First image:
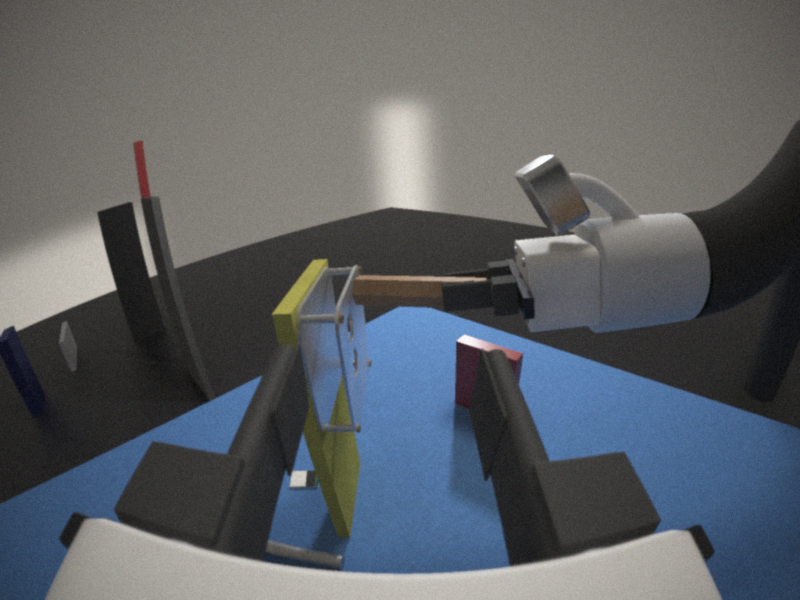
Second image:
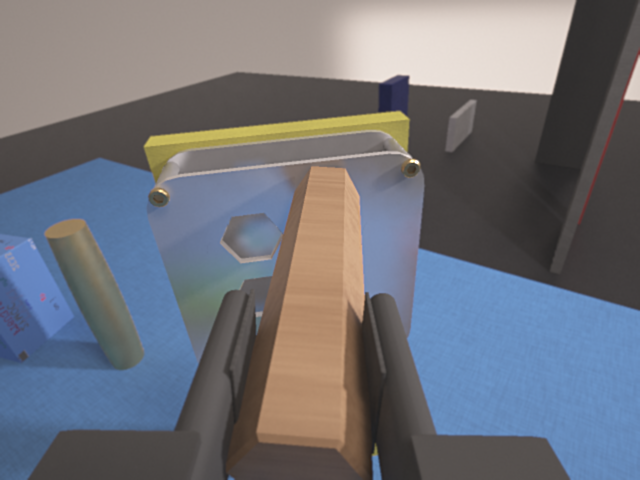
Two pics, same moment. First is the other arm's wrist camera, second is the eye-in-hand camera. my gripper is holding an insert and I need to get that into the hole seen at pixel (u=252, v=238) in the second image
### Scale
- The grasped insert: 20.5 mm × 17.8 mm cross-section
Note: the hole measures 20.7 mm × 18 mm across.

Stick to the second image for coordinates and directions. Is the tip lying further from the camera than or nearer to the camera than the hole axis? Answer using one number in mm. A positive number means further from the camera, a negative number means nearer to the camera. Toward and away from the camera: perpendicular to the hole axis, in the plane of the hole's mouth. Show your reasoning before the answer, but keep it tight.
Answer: The second image: tip at (326, 192), hole at (252, 238)
The first image: tip at (356, 290), hole at (350, 327)
Let g be the gap along the axis, d the offset away from the second image's camera, and s the offset to the right in the second image
s ≈ 26.4 mm
In the second image it looks -14.6 mm out along the axis: 0.53 g + 0.83 d - 0.16 s = -14.6
In the first image it looks 5.0 mm out along the axis: 0.98 g + 0.09 d + 0.16 s = 5.0
Solving: g = 2.1 mm, d = -13.8 mm
=> -13.8
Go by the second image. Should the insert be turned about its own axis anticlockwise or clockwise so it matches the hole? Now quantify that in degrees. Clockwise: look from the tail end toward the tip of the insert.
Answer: anticlockwise, 6°
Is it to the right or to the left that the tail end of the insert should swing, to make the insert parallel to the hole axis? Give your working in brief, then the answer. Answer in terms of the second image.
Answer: Tip at (326, 192)
50 mm back along its center line: (315, 297)
If it were straight, that would be at (364, 295)
The difference has a component of 48.1 px to the left
At about 4.72 px/mm, that's 48.1 / 4.72 = 10.2 mm
Its tail end leans asin(10.2 / 50) = 12° that way, so its tip points to the right
=> right
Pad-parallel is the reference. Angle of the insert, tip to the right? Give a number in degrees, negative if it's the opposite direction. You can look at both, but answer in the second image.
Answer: 4
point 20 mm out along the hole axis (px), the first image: (382, 326)
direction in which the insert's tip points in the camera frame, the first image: [-0.97, -0.03, 0.24]
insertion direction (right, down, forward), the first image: [-1.00, 0.04, 0.05]
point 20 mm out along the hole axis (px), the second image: (252, 275)
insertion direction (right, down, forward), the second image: [-0.14, -0.54, 0.83]
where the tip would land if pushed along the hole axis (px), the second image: (325, 189)
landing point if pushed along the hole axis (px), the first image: (353, 290)
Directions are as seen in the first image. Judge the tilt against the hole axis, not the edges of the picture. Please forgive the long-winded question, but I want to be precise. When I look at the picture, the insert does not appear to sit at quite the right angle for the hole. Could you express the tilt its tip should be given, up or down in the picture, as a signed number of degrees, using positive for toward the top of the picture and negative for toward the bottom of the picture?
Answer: -4°
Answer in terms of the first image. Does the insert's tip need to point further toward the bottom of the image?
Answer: Yes
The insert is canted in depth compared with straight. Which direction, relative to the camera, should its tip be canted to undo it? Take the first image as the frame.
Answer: Toward the camera
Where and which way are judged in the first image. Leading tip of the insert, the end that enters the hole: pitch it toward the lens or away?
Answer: Toward the lens
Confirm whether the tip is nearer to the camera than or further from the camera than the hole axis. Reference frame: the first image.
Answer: further
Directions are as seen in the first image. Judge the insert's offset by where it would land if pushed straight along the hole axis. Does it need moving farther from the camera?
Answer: No.
